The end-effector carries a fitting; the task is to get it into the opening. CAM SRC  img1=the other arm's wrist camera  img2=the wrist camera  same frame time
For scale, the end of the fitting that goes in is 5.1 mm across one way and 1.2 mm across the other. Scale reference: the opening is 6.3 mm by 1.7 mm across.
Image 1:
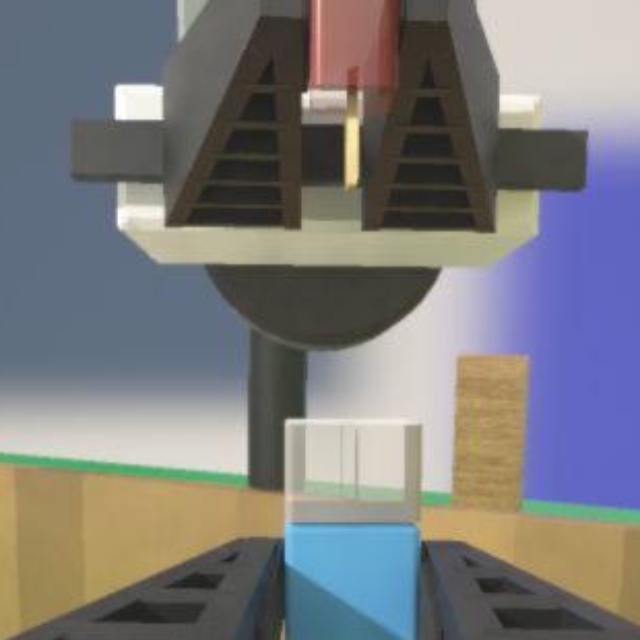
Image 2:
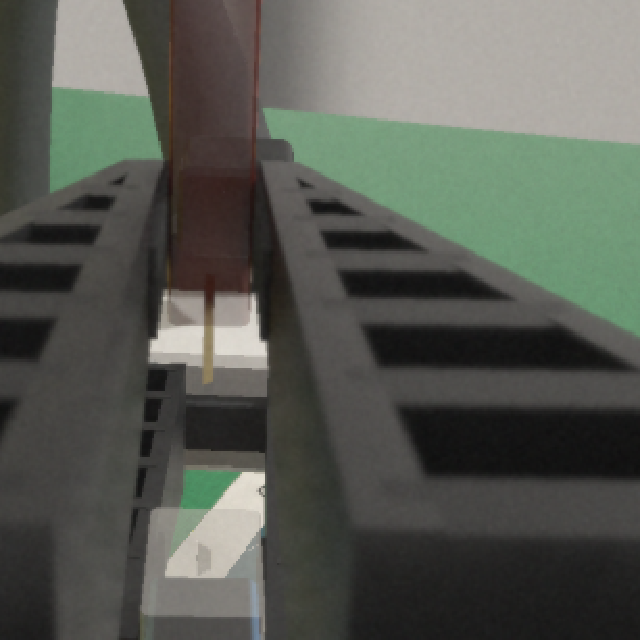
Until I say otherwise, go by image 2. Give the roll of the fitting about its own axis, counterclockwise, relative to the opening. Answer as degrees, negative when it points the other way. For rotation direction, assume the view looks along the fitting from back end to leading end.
0
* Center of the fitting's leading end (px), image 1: [351, 187]
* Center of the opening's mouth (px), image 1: [349, 421]
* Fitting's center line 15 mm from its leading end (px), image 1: [352, 52]
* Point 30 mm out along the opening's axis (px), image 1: [351, 161]
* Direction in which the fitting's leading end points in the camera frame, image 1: [-0.01, 0.99, 0.11]
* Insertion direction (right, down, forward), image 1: [-0.01, 0.99, 0.11]
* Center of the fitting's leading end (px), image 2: [207, 376]
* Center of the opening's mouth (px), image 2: [204, 558]
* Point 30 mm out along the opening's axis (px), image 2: [208, 354]
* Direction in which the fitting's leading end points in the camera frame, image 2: [-0.02, 0.96, 0.28]
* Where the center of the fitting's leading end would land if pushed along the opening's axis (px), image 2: [204, 558]
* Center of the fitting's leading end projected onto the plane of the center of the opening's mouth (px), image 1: [349, 421]
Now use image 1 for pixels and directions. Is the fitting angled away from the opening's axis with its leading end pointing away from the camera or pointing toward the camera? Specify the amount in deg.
0 degrees
